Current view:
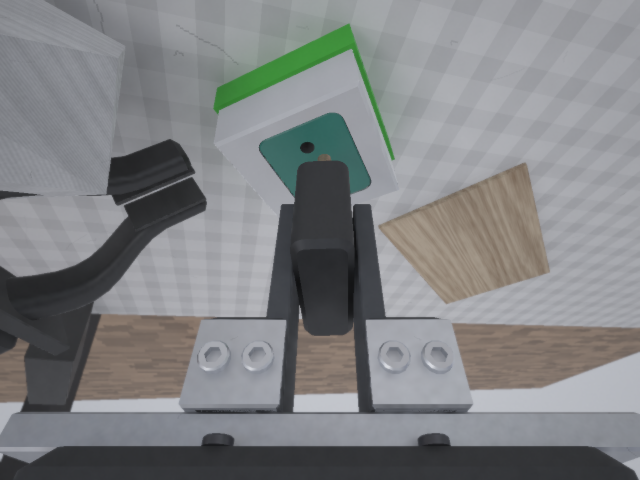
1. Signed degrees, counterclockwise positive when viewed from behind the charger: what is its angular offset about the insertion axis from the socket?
-21
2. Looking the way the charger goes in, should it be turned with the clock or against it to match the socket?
Against it
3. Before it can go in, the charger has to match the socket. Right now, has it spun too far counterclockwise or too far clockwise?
clockwise
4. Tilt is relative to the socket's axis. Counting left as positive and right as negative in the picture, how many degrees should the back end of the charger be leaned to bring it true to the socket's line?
-4°
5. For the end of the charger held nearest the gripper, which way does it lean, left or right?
left
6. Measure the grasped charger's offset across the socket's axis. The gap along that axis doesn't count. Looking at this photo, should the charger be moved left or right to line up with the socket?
It should be moved left.
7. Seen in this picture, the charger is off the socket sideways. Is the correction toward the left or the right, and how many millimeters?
Toward the left, 2 mm
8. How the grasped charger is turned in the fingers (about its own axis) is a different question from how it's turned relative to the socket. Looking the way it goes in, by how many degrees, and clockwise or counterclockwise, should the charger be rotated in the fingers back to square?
It should be rotated 3° clockwise back to square.
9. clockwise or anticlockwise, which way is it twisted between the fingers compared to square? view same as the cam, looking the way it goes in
anticlockwise
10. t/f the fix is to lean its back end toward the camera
false
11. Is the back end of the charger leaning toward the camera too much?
Yes
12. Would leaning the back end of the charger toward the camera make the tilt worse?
Yes
